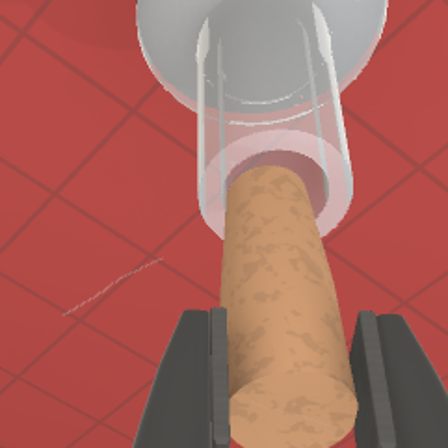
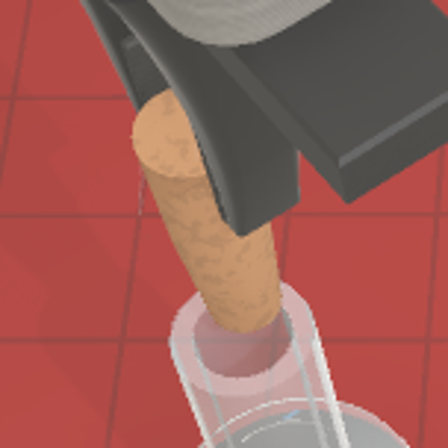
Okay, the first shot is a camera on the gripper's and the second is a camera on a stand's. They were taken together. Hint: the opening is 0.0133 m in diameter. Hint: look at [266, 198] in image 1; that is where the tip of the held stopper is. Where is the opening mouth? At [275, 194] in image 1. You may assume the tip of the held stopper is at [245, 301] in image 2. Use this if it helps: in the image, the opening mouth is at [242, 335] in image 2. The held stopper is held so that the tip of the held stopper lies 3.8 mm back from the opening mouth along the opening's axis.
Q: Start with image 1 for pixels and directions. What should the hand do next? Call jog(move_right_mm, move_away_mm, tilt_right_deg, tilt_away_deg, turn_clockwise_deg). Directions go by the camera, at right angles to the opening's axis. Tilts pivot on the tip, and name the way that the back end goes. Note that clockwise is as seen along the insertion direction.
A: jog(1.1, 2.5, -1, -1, 0)

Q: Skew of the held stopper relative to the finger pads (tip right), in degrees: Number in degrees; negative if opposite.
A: -1
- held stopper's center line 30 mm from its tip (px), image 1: [286, 383]
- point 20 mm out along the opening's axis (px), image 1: [284, 304]
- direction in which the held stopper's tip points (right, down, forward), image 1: [0.05, -0.75, 0.66]
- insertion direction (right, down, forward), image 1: [0.07, -0.74, 0.67]
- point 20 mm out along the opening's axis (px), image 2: [210, 239]
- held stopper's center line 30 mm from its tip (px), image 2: [196, 154]
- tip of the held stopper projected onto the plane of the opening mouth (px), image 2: [250, 318]
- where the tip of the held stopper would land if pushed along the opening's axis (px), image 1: [264, 179]
